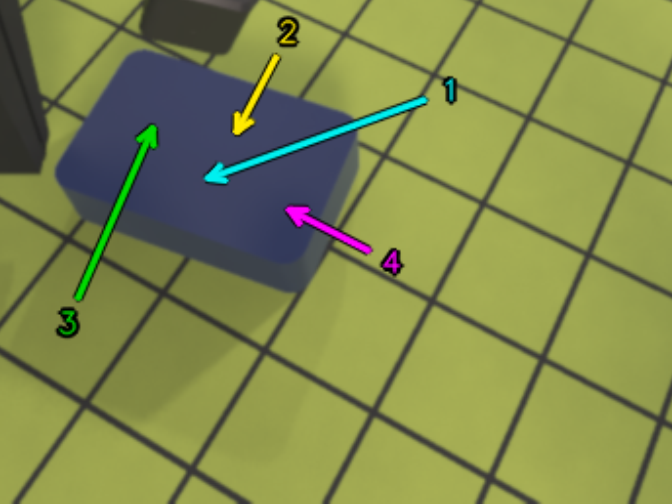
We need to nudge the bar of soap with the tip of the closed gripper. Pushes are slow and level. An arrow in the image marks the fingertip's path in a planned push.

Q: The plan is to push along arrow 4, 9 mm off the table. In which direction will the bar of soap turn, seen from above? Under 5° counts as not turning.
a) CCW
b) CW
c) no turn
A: c
